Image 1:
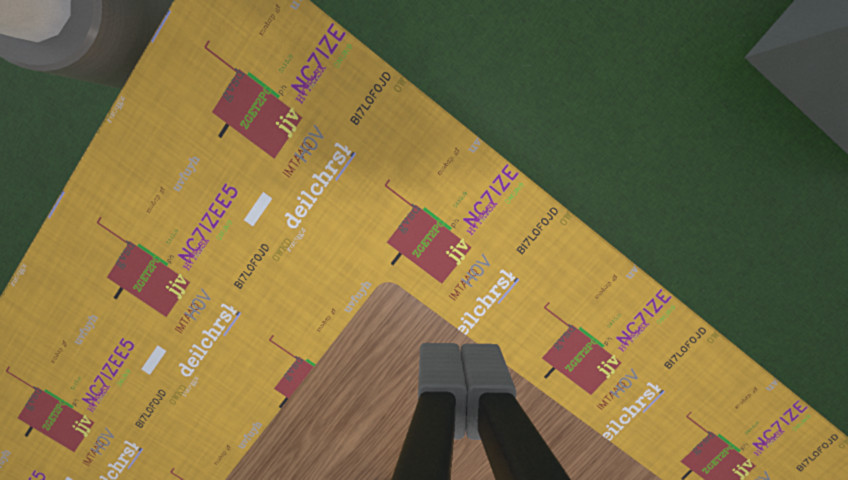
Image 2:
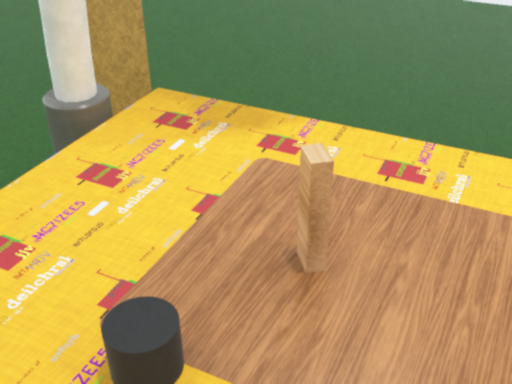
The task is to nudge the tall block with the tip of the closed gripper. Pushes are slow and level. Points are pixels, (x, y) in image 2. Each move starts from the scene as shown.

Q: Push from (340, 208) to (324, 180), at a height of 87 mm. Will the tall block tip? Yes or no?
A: Yes

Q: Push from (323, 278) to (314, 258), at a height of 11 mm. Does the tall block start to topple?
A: No

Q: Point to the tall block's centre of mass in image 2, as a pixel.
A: (313, 210)
